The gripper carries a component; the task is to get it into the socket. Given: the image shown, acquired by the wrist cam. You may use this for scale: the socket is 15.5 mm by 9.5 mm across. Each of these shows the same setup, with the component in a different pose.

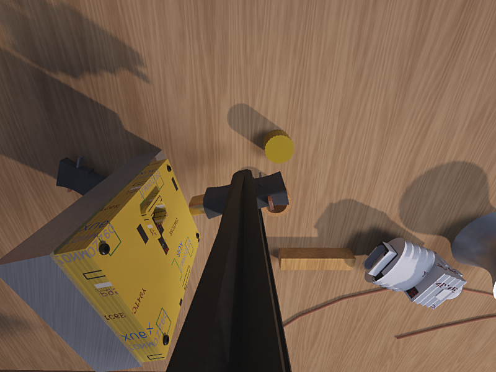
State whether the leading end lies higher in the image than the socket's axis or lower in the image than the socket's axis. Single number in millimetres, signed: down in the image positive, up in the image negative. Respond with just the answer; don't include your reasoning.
0.0

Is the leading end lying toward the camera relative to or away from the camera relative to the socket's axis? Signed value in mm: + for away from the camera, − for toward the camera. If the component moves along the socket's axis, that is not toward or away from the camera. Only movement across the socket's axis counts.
0.0

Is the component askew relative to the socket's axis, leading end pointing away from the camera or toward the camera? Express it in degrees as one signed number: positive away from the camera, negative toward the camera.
0

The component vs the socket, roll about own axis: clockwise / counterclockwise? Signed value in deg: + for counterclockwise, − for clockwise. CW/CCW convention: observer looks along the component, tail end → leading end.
0

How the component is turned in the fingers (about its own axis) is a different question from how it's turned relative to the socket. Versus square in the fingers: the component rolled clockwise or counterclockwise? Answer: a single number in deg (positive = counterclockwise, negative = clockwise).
0

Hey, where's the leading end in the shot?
(192, 206)

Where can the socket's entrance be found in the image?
(160, 212)

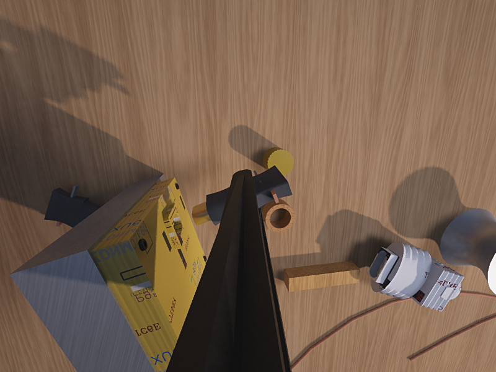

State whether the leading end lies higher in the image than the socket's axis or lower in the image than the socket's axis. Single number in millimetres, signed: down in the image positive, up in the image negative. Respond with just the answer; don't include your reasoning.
-1.0

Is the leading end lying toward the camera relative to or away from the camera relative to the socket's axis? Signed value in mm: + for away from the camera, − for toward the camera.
-1.4

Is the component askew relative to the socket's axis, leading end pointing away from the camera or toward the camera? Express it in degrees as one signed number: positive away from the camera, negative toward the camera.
+5

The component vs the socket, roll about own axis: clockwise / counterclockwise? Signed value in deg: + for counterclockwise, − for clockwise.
+9

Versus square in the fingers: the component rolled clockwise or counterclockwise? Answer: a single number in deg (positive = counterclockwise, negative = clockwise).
0

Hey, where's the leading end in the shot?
(195, 216)

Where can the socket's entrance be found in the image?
(178, 223)

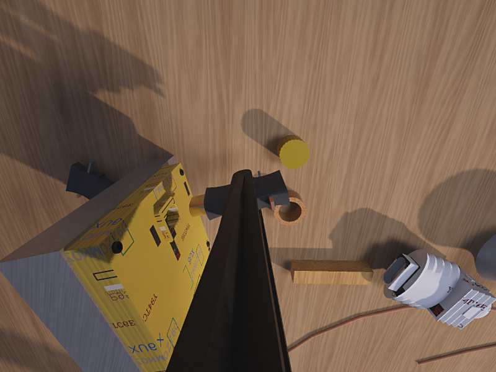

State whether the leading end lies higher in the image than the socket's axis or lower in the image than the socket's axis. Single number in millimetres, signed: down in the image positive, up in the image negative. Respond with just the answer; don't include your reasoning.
-2.4

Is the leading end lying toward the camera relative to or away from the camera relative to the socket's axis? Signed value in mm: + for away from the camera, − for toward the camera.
+3.5

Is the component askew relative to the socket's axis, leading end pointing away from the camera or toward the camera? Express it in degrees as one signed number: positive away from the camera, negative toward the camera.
-2

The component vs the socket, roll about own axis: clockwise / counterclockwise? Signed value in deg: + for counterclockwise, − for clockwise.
+8

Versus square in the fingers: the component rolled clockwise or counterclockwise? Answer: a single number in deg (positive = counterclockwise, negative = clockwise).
+3

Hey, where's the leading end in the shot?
(192, 207)

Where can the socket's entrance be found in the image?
(173, 215)

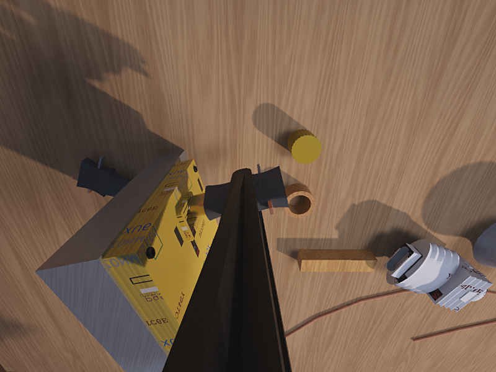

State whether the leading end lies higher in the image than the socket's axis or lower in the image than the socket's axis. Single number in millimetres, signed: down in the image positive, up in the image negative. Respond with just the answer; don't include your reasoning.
-4.4

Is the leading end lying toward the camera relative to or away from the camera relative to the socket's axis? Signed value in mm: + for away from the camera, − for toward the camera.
+1.7

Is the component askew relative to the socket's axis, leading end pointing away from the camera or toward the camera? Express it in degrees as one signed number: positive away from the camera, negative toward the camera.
+2

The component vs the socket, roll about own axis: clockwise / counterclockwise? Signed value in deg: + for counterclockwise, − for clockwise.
+16

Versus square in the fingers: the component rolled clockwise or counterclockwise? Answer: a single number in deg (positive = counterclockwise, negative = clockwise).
+16

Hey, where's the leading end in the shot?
(193, 206)

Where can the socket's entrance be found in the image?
(192, 214)

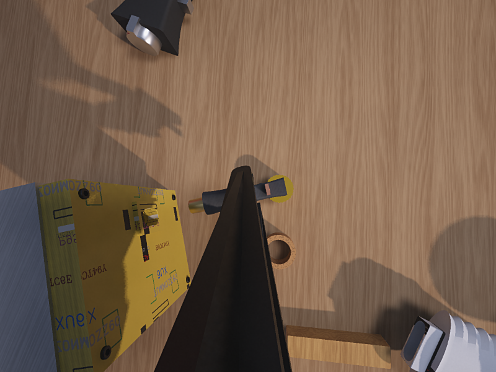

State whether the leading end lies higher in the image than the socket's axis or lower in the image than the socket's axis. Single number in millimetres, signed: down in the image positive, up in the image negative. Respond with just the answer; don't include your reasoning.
-0.7

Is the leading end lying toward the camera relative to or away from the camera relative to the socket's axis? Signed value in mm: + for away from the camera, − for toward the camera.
0.0

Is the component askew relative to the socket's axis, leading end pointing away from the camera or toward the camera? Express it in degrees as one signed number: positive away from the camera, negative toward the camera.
0

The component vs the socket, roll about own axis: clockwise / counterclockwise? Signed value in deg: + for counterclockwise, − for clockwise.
0

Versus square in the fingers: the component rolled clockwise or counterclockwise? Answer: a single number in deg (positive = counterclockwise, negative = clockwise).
-31

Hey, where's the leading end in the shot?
(193, 206)

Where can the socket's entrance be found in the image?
(151, 216)

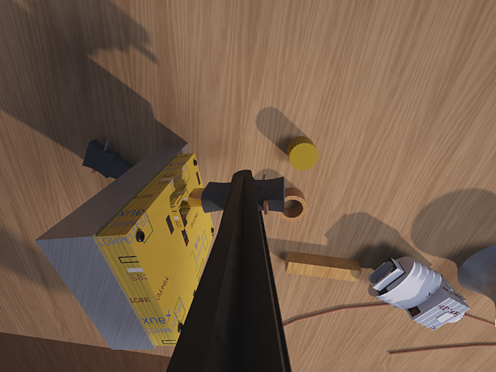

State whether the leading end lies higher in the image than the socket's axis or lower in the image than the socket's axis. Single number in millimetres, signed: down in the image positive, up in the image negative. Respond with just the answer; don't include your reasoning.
-4.3

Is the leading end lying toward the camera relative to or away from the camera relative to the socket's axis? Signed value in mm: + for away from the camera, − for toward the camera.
-3.1

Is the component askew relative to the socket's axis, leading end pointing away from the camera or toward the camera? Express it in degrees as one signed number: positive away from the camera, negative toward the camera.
+4

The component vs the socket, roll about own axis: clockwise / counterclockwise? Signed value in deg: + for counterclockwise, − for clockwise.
0

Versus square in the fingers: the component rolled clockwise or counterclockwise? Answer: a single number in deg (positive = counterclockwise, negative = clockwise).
-1

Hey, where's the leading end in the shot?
(192, 197)

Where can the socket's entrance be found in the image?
(185, 205)

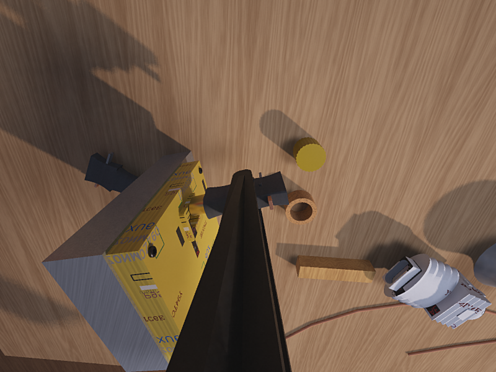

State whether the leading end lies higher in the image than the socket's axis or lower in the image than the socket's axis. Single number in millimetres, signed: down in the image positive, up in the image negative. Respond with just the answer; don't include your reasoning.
-5.3

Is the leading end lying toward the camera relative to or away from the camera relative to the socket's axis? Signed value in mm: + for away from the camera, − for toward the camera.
-2.4

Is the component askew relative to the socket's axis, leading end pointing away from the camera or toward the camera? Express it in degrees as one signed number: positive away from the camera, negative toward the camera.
-1

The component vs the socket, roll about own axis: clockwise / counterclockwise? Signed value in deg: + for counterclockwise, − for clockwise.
+1

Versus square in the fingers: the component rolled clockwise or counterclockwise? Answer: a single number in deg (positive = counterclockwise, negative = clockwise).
0

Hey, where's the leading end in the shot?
(192, 206)

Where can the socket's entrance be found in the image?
(194, 215)

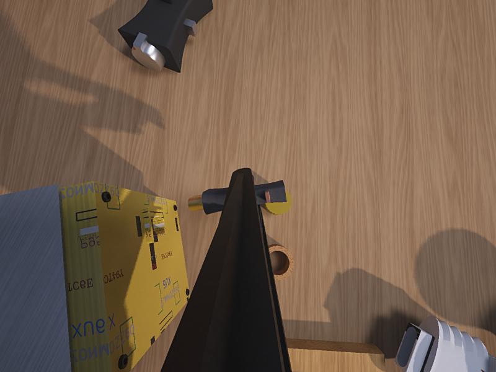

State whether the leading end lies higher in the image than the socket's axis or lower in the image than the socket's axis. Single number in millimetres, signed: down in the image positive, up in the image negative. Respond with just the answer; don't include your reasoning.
-8.0

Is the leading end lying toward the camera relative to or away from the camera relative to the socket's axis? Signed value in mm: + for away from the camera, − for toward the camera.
-1.7

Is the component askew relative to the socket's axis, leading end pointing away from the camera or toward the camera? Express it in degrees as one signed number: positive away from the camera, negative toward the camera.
+8

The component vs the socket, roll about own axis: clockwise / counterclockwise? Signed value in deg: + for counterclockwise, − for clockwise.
+15

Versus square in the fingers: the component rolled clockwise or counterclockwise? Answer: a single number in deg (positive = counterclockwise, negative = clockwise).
-20

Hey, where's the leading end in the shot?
(192, 203)

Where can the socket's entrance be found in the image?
(159, 224)
